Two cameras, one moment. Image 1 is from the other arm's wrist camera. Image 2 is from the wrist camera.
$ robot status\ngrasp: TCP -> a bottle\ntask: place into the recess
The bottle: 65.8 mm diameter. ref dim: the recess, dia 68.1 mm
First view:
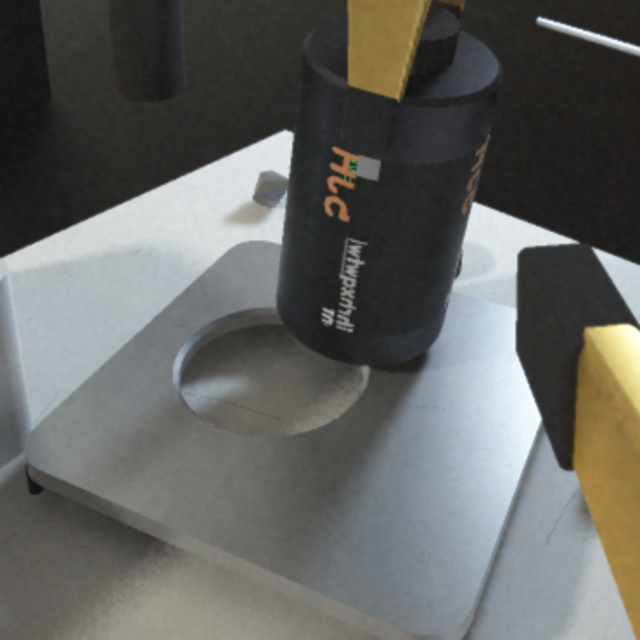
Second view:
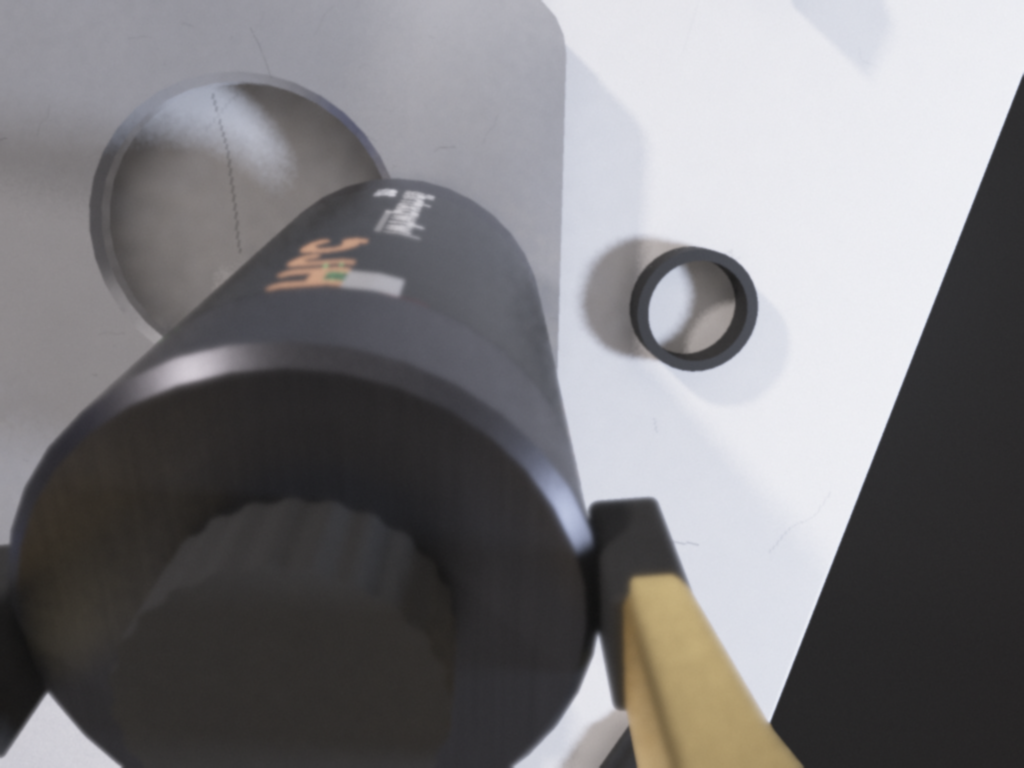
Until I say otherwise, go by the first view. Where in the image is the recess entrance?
(271, 365)
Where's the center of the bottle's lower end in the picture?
(359, 306)
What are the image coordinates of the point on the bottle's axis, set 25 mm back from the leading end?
(368, 256)
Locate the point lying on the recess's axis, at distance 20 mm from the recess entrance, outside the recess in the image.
(271, 320)
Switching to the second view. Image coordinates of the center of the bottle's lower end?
(402, 318)
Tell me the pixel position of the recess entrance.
(248, 232)
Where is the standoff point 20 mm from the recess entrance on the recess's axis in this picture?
(228, 239)
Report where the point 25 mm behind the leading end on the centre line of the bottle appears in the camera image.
(390, 355)
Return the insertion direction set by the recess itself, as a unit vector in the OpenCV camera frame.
[-0.10, -0.24, 0.97]
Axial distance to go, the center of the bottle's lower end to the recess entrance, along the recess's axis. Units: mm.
9.1 mm
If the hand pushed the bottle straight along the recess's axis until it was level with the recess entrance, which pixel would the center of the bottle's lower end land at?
(403, 312)
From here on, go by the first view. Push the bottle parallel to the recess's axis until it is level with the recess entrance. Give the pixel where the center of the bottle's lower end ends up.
(358, 325)
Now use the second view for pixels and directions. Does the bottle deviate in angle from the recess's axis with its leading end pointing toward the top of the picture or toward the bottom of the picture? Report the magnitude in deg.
8 degrees up
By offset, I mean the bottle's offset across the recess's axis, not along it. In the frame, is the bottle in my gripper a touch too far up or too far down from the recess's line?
down
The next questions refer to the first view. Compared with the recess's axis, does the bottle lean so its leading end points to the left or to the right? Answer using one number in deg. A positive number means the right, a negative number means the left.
-6
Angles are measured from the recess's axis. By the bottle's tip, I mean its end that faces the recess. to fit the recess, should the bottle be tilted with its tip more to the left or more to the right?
right
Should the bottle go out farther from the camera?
No
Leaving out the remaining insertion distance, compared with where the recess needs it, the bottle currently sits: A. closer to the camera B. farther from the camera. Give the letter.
B
